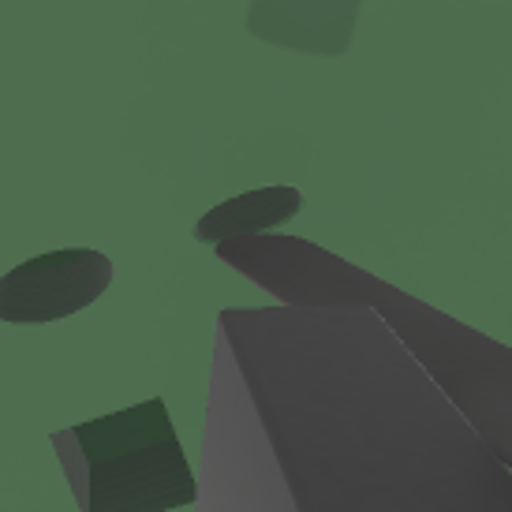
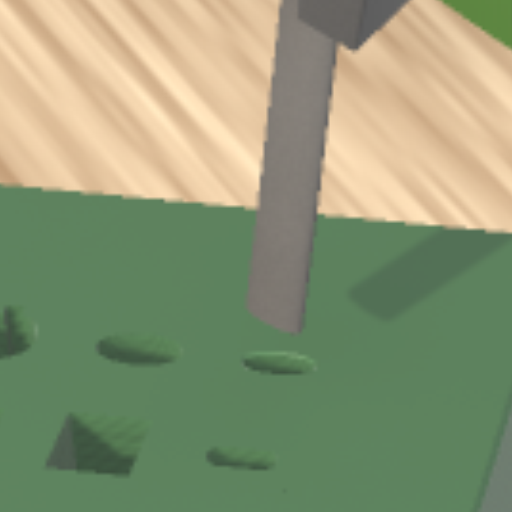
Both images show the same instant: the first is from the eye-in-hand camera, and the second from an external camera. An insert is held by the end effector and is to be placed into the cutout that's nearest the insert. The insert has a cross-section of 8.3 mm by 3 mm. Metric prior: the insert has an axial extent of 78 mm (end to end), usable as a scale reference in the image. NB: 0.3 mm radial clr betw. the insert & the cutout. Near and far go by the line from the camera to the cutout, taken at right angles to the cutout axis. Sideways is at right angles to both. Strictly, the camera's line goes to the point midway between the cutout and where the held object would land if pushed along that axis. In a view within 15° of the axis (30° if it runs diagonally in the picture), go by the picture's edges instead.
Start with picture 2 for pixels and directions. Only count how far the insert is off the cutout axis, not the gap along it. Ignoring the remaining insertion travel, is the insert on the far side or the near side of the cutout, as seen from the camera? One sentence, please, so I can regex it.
It is on the near side.

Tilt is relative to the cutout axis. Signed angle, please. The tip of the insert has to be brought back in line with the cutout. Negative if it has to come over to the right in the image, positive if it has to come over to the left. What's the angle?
-9.7°

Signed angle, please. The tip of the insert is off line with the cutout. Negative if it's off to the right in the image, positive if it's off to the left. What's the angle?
9.7°

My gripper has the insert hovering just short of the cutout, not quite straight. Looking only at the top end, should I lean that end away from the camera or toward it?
Toward the camera.

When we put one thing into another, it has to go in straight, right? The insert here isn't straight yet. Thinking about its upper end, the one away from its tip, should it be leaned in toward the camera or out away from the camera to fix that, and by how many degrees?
In toward the camera, 2.3 degrees.

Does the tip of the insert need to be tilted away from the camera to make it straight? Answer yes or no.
yes

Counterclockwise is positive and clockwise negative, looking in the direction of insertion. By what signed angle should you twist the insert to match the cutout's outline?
+24.2°
